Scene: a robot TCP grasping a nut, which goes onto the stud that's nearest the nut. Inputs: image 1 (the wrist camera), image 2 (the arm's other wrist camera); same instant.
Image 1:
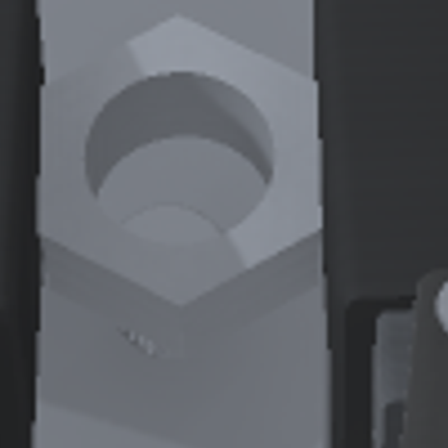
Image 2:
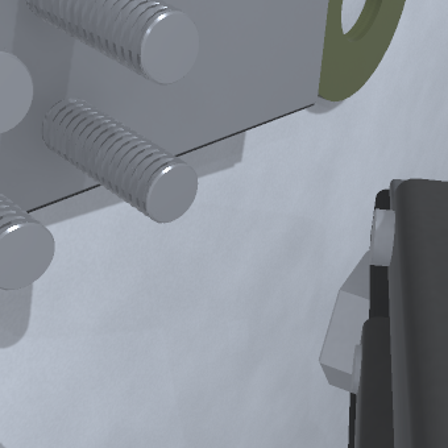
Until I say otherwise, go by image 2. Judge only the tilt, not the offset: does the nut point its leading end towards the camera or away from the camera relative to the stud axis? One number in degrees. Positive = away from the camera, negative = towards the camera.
-11.5
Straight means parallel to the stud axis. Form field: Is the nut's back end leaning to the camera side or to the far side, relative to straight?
The back end leans 11.5° to the far side.
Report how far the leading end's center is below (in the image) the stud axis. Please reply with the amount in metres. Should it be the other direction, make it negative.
0.001
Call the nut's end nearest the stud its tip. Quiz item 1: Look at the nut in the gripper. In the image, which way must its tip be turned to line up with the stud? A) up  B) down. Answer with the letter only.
A
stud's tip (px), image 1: [167, 267]
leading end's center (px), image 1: [183, 218]
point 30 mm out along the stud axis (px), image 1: [163, 218]
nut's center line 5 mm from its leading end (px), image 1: [181, 182]
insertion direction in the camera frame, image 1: [0.00, 0.15, 0.99]
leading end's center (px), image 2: [346, 317]
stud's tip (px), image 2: [174, 194]
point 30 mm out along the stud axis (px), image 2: [326, 292]
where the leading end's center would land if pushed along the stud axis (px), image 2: [171, 203]
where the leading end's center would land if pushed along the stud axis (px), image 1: [185, 274]
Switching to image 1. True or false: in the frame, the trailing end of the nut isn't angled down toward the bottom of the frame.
True
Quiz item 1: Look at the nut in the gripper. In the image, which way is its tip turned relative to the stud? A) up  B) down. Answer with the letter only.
B
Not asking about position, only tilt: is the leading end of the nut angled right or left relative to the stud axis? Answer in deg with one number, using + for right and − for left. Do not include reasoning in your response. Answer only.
1.4
